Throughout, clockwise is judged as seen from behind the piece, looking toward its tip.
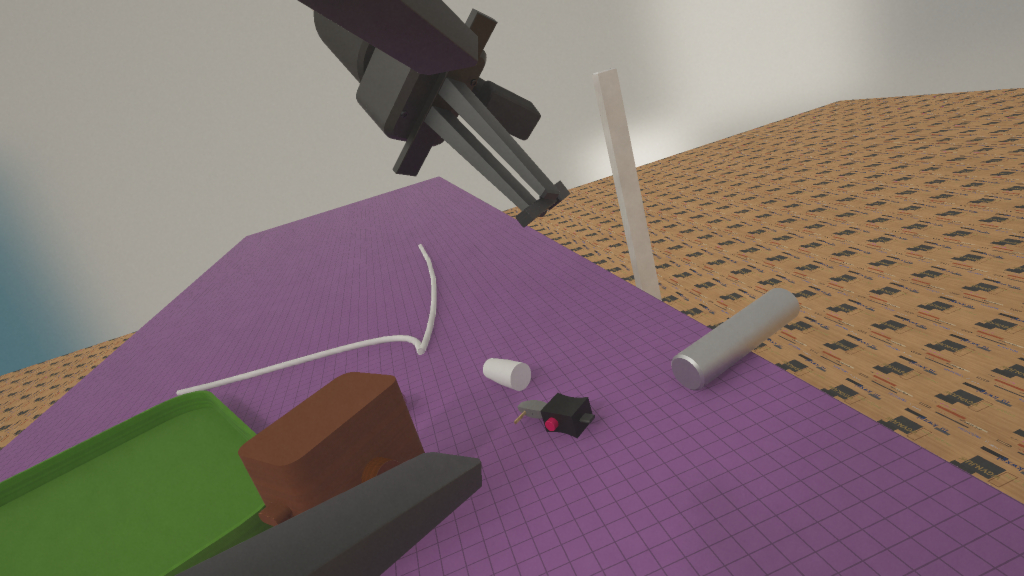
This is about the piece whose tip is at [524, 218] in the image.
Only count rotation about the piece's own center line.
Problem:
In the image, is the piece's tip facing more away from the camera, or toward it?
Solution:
Toward

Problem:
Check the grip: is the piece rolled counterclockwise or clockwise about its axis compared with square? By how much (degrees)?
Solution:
16° counterclockwise

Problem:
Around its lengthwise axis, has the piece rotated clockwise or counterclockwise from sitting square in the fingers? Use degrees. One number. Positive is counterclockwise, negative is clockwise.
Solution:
16
